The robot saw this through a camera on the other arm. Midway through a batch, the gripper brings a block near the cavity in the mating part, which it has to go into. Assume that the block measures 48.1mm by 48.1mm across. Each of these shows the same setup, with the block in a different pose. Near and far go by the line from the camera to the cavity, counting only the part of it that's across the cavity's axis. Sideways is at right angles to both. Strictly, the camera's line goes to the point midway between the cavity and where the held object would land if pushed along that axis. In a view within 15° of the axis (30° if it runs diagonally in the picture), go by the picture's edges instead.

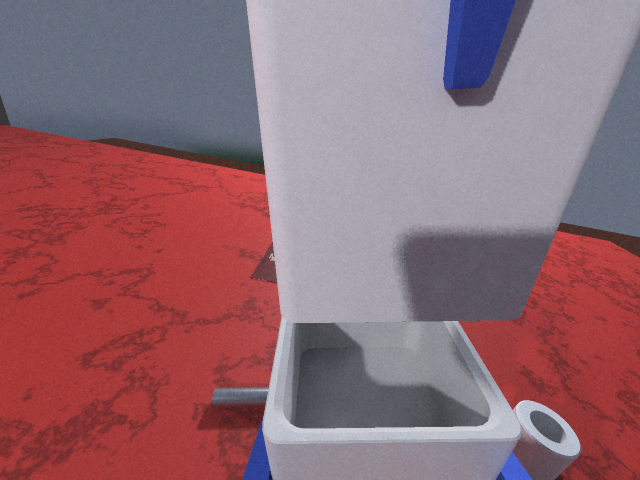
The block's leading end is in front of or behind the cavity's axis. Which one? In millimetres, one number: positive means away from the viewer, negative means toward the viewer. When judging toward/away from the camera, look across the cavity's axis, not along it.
0.0

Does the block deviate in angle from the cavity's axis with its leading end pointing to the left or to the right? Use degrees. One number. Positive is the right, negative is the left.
0.0

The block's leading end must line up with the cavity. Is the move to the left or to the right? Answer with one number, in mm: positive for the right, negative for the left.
0.0

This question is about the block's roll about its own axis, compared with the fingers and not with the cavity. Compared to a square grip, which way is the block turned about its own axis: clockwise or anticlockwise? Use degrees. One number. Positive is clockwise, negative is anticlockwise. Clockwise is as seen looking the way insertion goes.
0.0

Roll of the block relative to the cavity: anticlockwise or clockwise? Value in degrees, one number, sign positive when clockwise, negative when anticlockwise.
0.0

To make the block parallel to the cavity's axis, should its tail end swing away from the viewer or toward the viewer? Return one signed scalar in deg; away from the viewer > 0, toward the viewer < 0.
0.0
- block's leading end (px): [379, 258]
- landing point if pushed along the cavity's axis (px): [372, 336]
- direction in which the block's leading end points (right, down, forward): [0.01, 0.89, 0.46]
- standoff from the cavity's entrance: 28.8 mm

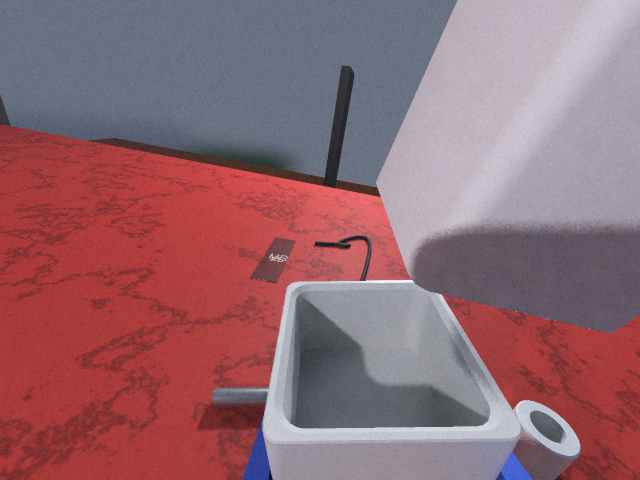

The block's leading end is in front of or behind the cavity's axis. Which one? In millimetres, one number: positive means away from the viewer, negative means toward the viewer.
10.2

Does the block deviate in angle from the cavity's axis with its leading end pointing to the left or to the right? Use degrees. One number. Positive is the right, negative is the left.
-19.6

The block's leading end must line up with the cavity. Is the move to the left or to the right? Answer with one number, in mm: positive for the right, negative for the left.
-21.6

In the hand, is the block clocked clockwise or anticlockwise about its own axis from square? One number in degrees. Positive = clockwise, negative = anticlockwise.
-16.8

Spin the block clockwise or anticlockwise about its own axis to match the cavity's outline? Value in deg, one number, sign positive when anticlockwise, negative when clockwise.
-0.4

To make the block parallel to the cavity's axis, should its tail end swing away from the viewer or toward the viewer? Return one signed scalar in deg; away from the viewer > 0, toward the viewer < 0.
1.0
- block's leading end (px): [470, 241]
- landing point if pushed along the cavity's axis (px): [446, 332]
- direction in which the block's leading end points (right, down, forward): [-0.29, 0.77, 0.57]
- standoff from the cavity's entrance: 33.0 mm

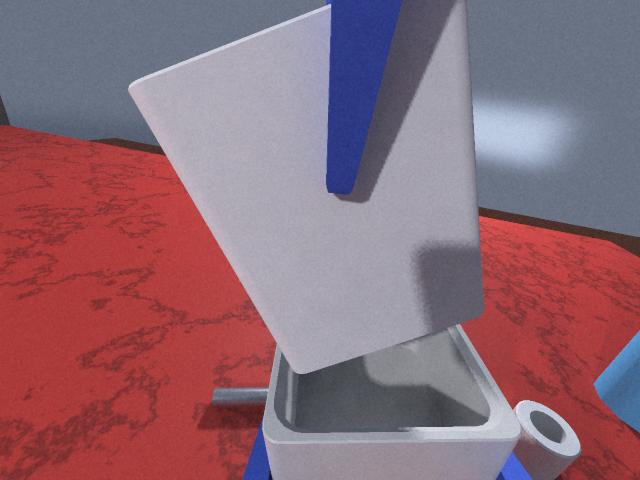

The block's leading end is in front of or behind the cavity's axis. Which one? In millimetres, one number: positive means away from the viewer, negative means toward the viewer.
4.5

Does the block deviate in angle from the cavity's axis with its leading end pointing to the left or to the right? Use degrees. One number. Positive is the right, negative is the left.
16.7

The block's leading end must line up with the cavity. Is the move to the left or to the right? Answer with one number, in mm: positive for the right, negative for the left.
3.8

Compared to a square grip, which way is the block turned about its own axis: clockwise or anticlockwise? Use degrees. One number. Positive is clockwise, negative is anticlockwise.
-5.9

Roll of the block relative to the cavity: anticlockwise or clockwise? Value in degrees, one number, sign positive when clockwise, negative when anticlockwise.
-6.2

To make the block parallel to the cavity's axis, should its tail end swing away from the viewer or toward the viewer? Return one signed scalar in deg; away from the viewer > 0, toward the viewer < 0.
5.0
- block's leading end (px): [364, 285]
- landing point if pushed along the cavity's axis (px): [361, 324]
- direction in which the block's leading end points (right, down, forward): [0.31, 0.83, 0.46]
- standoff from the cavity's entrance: 16.0 mm

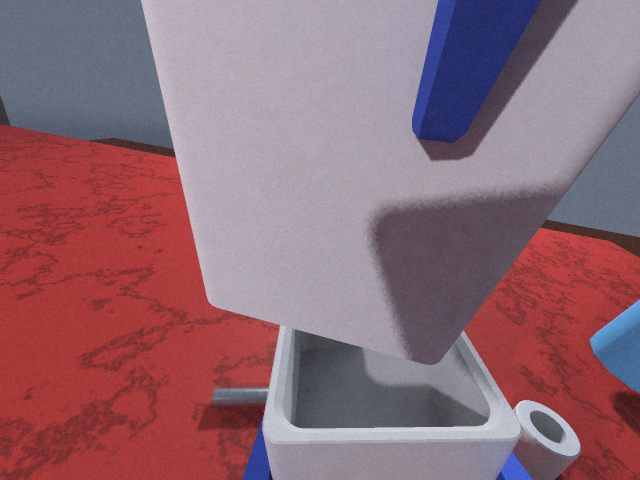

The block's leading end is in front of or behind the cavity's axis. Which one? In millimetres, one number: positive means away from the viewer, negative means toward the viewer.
-3.9

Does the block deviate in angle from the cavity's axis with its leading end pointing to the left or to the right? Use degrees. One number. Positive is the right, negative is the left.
-8.9

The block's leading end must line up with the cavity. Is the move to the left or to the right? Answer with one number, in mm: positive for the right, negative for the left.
10.8

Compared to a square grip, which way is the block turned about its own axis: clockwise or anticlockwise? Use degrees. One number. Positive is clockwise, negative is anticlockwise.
12.7

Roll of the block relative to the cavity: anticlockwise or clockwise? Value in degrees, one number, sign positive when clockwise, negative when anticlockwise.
12.7

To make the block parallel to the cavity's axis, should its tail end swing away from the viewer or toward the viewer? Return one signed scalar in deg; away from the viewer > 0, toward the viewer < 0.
9.6
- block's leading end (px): [338, 256]
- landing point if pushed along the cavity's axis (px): [337, 342]
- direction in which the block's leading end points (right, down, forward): [-0.12, 0.78, 0.62]
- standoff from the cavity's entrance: 30.8 mm

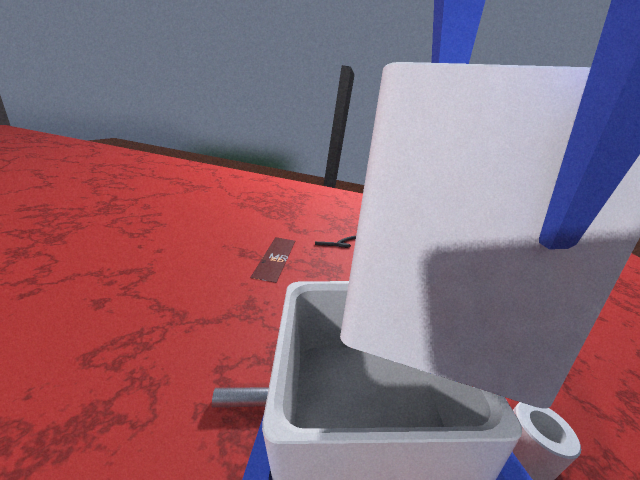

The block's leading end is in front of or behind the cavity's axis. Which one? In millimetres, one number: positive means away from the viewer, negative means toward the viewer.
7.3

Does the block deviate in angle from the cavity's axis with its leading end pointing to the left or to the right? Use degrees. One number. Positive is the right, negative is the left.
-3.8

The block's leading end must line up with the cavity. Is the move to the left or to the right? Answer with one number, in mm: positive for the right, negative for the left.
-16.6

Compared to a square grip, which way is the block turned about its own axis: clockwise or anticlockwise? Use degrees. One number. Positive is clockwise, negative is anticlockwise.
19.9

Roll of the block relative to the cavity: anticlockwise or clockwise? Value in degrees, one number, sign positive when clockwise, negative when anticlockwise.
19.4

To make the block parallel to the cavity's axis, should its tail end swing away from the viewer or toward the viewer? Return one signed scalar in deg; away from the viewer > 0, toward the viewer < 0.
-10.0
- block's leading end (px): [431, 319]
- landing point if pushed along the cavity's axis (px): [428, 333]
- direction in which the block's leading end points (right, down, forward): [-0.11, 0.94, 0.33]
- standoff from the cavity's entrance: 5.7 mm

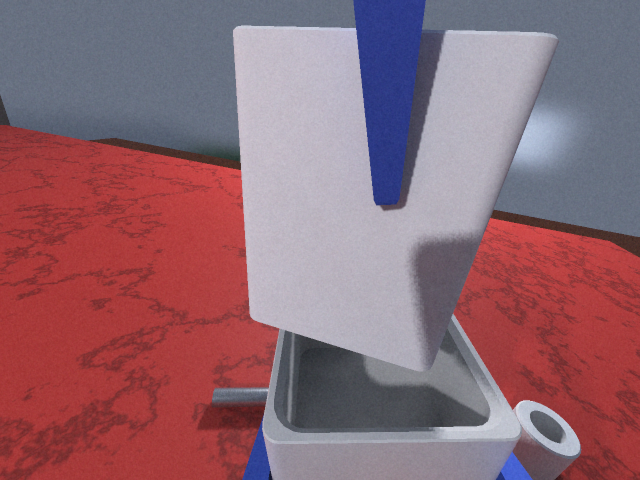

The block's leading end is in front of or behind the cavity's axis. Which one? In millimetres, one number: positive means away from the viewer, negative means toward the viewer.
6.2

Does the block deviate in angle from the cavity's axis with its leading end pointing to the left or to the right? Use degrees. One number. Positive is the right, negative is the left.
-5.2

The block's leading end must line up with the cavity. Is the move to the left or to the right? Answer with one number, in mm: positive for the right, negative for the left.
7.5

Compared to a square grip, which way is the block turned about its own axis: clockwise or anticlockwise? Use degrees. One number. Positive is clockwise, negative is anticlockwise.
10.4

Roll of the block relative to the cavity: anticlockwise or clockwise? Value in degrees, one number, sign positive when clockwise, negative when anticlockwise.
18.1
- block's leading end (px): [351, 289]
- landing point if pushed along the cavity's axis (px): [350, 319]
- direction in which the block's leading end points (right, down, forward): [-0.08, 0.88, 0.46]
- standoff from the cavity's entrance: 12.8 mm

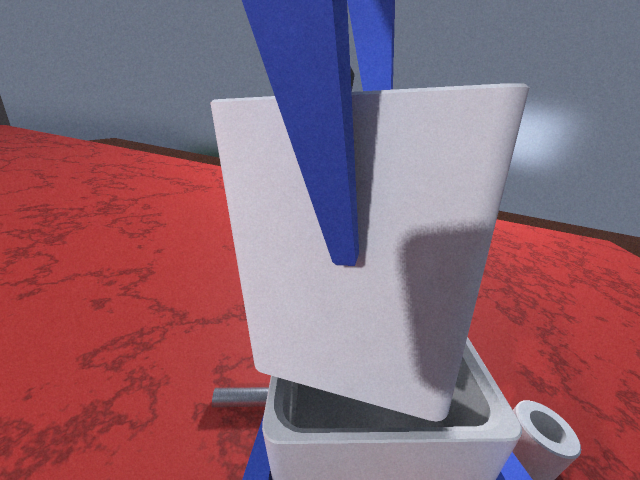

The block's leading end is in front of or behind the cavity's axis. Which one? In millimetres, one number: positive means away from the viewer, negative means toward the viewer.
-1.1

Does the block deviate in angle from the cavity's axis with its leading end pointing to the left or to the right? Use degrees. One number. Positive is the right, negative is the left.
1.2

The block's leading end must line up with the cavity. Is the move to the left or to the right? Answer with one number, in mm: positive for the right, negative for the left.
4.4

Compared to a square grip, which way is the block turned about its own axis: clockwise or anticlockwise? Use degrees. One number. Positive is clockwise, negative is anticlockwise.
0.1

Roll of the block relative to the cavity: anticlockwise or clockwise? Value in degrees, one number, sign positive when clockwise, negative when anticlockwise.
18.5

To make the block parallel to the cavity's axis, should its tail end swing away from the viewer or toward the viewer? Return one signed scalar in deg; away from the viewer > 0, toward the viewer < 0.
-3.5
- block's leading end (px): [358, 327]
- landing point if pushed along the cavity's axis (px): [358, 336]
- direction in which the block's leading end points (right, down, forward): [0.02, 0.91, 0.40]
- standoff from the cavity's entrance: 4.0 mm

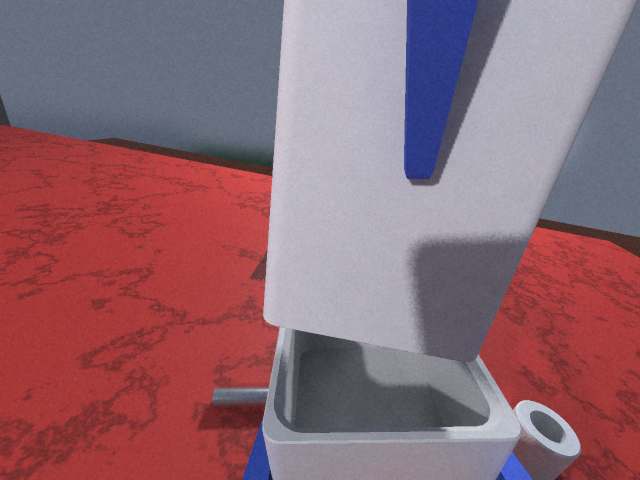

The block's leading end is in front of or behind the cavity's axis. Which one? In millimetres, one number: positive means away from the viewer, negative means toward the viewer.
1.5

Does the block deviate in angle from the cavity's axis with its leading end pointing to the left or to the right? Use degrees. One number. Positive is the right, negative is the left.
-7.2

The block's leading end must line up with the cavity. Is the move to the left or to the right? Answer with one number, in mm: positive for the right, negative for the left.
3.6

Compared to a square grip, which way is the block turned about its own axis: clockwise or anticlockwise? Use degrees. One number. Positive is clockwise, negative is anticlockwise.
-2.2

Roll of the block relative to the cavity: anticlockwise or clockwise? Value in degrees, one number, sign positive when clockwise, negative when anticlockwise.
7.3

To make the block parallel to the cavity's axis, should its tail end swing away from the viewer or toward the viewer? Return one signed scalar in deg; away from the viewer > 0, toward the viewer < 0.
-7.2
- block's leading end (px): [364, 287]
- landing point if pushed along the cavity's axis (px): [361, 330]
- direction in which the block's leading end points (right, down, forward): [-0.14, 0.92, 0.37]
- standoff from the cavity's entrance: 17.5 mm
